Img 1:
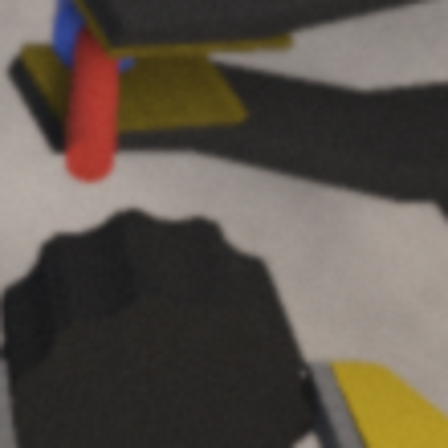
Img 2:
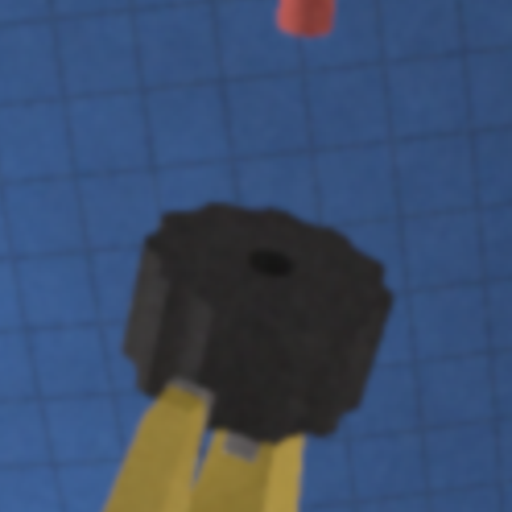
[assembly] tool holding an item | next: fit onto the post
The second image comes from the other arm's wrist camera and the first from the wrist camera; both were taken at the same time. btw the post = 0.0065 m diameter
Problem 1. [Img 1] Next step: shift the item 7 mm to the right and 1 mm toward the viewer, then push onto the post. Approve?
Not yet. That move goes the wrong way. Swing the item's rear end 9° to the left and 5° away from the viewer, pivoting on its leading end. Shift the item 7 mm to the left and 1 mm toward the viewer. Then push it straight on.
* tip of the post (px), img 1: (89, 162)
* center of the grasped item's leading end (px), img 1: (136, 328)
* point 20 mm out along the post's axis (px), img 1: (82, 258)
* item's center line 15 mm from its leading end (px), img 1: (156, 412)
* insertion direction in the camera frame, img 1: [0.15, -0.57, 0.81]
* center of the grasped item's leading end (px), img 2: (270, 262)
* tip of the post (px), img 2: (304, 25)
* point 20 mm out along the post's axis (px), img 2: (289, 167)
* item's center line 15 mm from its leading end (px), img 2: (245, 358)
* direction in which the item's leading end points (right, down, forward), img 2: [0.25, -0.93, -0.26]
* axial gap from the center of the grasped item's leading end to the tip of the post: 31 mm
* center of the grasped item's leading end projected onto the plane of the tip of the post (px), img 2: (293, 46)
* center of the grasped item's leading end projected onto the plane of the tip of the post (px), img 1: (139, 173)
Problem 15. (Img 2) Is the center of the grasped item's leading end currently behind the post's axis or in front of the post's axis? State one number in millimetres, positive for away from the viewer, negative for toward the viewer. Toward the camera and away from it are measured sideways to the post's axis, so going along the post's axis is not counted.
-7
